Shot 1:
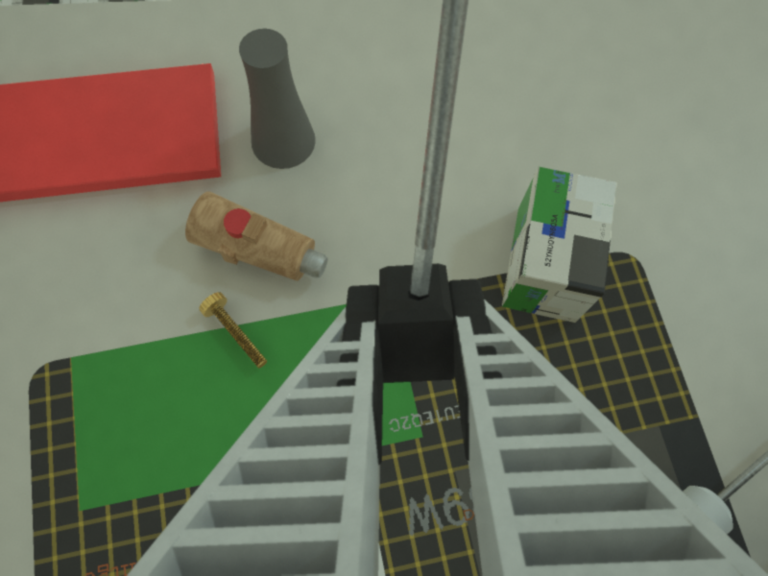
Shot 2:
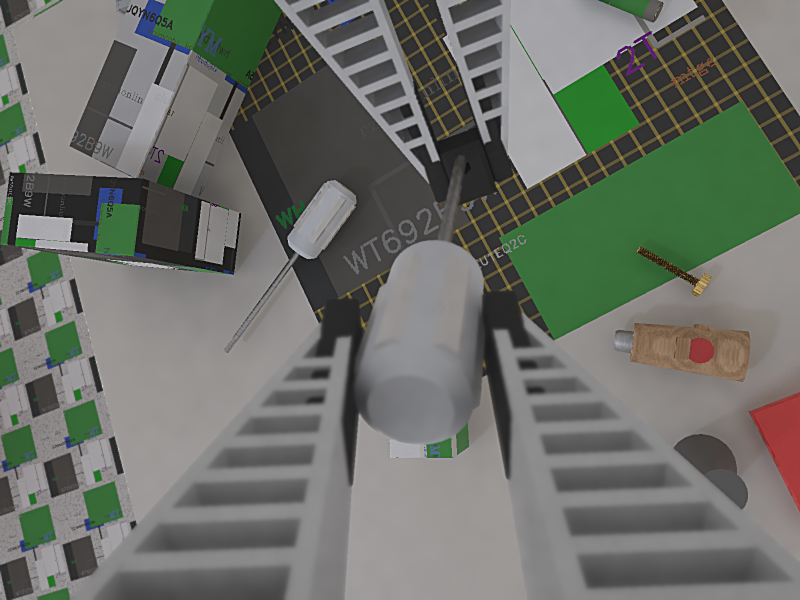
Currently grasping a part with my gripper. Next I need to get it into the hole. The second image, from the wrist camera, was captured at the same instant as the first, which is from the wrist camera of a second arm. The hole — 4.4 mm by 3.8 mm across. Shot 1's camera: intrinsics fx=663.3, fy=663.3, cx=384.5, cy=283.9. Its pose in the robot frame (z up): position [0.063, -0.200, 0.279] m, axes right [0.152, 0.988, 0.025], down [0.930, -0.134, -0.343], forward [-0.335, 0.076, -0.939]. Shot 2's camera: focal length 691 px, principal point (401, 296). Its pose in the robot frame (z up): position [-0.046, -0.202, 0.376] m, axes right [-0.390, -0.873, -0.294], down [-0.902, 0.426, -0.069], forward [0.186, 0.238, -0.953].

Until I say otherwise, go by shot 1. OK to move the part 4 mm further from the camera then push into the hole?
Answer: Not yet. Swing the part's back end 8° to the left, pivoting on its leading end. Then make that move, and guide it straight in.
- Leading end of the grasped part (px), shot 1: (419, 291)
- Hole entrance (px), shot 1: (418, 293)
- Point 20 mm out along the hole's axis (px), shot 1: (413, 197)
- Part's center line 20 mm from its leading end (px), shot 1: (431, 191)
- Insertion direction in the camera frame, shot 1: [0.07, 0.83, 0.55]
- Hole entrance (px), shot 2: (464, 167)
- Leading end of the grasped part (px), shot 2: (460, 160)
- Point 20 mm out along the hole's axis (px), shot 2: (469, 189)
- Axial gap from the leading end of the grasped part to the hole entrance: 3 mm
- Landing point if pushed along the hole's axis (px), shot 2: (460, 156)
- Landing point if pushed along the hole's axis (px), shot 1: (419, 305)
